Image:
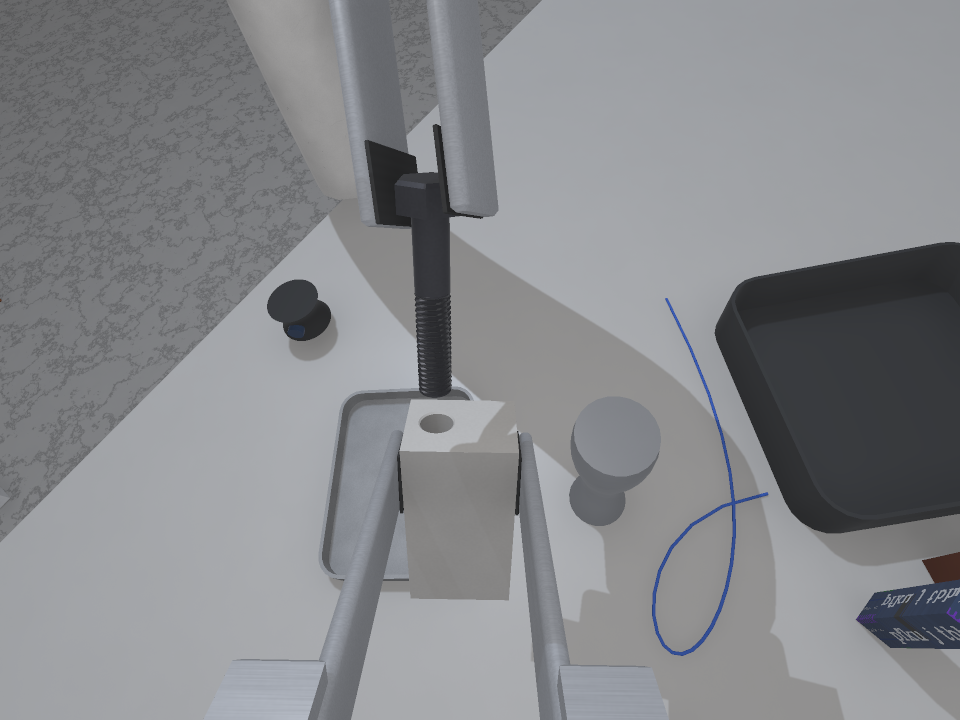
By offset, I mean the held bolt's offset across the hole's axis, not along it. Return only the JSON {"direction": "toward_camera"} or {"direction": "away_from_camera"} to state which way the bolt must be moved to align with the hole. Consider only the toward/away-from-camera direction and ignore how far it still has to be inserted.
{"direction": "away_from_camera"}

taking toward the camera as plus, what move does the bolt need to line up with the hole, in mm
-15 mm

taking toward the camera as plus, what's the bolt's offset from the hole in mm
+15 mm
